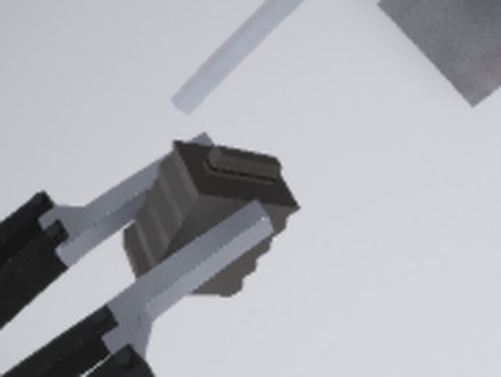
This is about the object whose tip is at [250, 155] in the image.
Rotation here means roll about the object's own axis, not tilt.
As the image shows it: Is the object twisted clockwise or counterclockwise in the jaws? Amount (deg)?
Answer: clockwise, 9 deg
